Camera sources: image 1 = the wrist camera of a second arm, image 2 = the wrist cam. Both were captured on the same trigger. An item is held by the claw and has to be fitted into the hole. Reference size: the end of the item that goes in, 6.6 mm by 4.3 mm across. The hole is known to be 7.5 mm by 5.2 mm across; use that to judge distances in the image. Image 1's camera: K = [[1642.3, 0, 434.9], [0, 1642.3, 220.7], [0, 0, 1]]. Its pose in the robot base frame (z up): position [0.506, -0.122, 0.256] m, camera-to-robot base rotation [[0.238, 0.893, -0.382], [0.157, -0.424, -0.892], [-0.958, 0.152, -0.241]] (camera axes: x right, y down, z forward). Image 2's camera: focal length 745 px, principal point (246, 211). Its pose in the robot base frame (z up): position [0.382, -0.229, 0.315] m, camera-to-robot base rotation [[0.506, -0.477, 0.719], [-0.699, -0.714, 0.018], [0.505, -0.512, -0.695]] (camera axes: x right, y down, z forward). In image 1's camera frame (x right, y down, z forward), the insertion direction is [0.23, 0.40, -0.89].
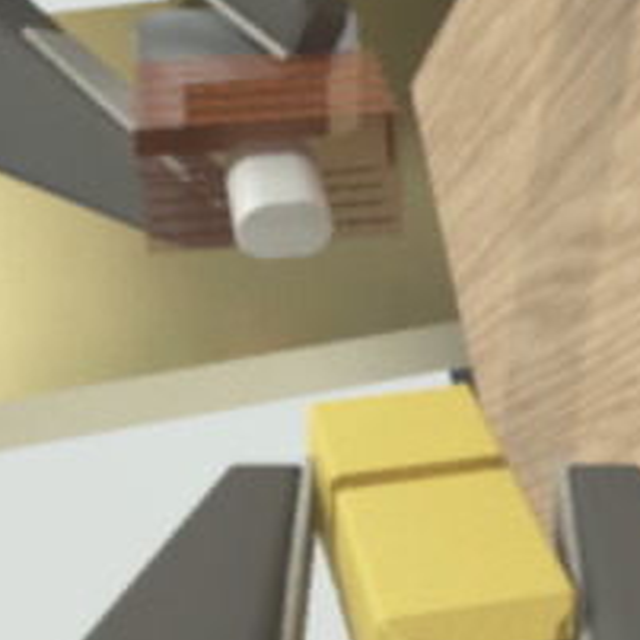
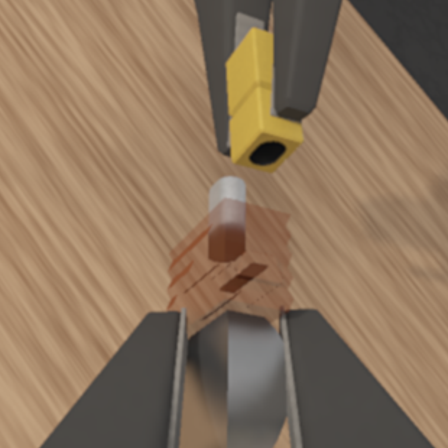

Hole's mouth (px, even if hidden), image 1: (389, 446)
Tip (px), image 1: (285, 229)
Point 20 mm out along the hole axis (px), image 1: (333, 307)
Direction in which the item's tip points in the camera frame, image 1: [0.18, 0.43, -0.88]
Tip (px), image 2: (227, 187)
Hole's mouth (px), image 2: (267, 153)
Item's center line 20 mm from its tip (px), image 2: (226, 314)
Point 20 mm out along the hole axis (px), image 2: (276, 260)
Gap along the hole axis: 12.0 mm
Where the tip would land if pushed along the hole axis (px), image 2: (223, 122)
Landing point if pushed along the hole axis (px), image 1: (314, 309)
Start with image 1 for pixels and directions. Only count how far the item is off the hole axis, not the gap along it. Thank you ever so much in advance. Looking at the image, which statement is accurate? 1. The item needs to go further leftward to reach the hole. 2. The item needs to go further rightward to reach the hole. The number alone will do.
2
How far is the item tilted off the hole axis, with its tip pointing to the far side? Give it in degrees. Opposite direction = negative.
+0.9
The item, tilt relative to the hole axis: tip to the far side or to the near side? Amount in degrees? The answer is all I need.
Far side, 0.9 deg
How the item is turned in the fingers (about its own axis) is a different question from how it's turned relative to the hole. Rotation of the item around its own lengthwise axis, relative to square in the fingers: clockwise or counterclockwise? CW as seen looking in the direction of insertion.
Clockwise
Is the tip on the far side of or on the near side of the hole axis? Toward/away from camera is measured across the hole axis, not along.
Near side
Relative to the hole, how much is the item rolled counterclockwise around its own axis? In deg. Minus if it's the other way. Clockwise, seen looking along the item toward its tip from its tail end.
-0.1
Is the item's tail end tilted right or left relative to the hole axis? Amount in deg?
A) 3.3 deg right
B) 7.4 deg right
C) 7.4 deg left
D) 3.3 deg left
A
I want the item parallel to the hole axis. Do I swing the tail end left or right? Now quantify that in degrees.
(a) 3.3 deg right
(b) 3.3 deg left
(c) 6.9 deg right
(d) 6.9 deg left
b
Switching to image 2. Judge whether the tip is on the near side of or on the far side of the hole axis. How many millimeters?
Near side, 9.2 mm
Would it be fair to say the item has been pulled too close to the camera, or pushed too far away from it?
pulled
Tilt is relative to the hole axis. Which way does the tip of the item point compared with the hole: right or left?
Right
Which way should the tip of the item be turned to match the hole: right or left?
Left
